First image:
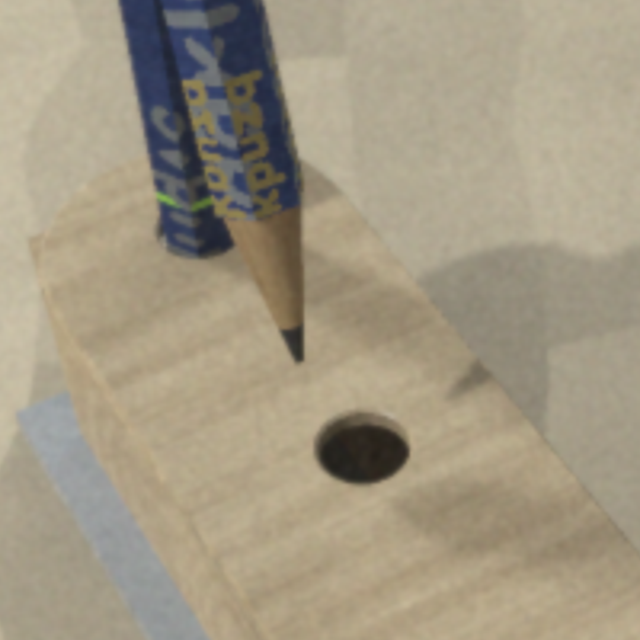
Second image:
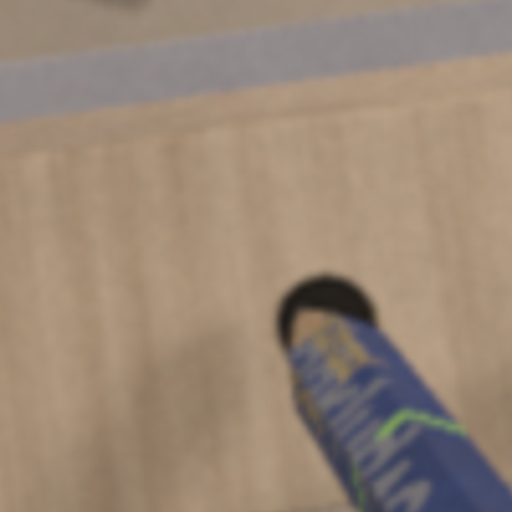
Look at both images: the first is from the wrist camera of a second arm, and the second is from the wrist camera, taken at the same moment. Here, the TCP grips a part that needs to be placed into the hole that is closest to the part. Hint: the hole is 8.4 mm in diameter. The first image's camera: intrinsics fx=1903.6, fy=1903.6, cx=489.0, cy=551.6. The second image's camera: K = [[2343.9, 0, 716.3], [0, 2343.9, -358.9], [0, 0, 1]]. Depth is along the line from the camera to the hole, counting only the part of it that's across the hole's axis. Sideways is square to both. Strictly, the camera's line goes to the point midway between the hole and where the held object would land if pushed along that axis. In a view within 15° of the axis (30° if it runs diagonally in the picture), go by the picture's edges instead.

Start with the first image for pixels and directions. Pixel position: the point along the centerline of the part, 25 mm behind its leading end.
[230, 74]

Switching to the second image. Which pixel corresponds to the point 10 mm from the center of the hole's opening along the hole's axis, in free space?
[302, 367]

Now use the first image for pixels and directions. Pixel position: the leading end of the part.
[299, 360]

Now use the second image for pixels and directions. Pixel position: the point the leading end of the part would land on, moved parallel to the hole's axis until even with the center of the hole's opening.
[329, 268]

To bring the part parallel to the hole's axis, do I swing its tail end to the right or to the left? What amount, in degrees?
left, 17°

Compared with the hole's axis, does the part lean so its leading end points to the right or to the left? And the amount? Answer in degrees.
left, 17°

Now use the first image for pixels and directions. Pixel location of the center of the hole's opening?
[363, 445]

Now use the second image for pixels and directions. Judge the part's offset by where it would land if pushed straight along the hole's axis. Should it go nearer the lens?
No

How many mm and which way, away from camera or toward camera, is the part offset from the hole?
4.3 mm toward the camera.

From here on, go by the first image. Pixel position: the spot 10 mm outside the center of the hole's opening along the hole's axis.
[356, 370]

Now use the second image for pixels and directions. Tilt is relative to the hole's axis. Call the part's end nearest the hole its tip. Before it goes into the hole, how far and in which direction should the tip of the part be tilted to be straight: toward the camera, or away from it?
11° toward the camera

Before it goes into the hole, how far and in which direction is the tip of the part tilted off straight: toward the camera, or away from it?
11° away from the camera

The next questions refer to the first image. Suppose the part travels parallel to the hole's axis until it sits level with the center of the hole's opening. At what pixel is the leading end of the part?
[311, 459]

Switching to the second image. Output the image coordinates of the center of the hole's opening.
[324, 328]

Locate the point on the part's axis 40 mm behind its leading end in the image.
[424, 491]

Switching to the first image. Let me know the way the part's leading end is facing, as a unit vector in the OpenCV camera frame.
[0.15, 0.82, 0.56]

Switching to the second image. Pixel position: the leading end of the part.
[300, 314]

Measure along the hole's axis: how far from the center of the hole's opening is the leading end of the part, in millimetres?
12.9 mm

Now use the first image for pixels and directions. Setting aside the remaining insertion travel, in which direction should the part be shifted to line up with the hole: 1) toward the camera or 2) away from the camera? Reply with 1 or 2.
2

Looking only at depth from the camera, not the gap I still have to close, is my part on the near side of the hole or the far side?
It's on the near side.
